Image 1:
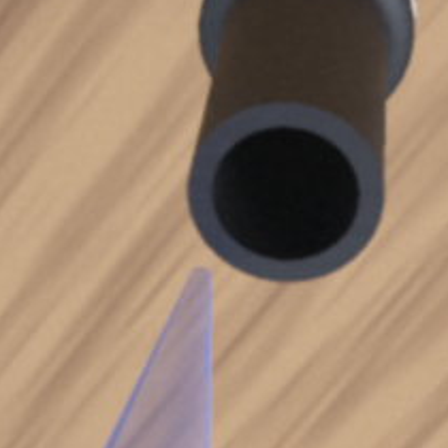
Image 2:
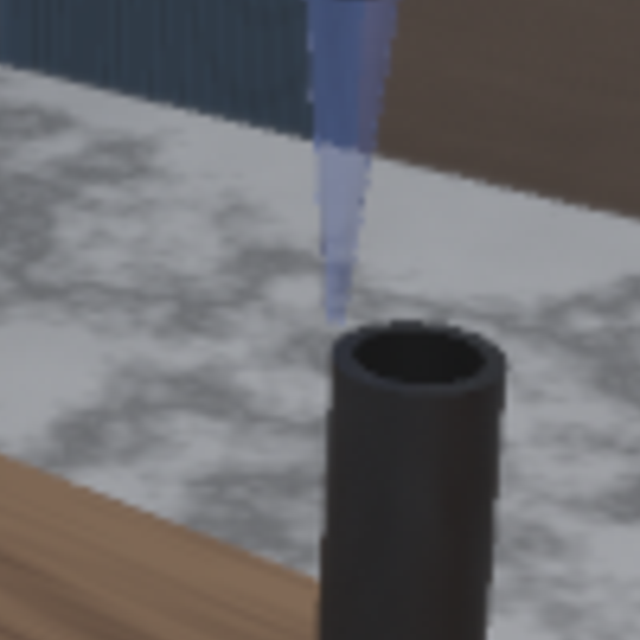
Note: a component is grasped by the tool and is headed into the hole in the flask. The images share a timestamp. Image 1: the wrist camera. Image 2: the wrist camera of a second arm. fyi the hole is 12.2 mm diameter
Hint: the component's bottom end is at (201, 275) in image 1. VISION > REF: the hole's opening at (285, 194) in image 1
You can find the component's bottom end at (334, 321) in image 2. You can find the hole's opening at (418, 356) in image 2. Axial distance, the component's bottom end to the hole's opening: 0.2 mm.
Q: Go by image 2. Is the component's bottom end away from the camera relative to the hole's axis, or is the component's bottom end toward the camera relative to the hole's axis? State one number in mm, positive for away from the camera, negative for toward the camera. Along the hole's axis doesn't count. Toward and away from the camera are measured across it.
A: 6.5
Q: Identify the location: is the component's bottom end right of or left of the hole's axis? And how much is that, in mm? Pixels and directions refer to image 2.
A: Left, 8.0 mm
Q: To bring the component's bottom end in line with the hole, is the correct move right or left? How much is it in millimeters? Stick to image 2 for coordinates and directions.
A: Right, 8.0 mm
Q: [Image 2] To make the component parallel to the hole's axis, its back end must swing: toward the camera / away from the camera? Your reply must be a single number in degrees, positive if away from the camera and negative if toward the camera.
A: -1
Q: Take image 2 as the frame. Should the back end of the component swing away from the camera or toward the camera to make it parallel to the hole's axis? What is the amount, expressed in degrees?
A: Toward, 1°
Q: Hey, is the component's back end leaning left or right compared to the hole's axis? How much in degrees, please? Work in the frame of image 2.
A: 0°
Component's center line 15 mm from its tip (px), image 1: (178, 368)
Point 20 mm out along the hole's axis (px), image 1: (270, 315)
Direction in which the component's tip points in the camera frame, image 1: [0.05, -0.35, 0.94]
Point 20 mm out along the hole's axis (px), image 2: (431, 153)
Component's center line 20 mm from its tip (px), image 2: (345, 121)
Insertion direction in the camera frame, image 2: [-0.01, 0.94, 0.34]
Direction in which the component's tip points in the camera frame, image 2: [-0.02, 0.95, 0.33]
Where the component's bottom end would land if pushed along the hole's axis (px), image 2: (334, 322)
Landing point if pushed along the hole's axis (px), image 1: (201, 274)
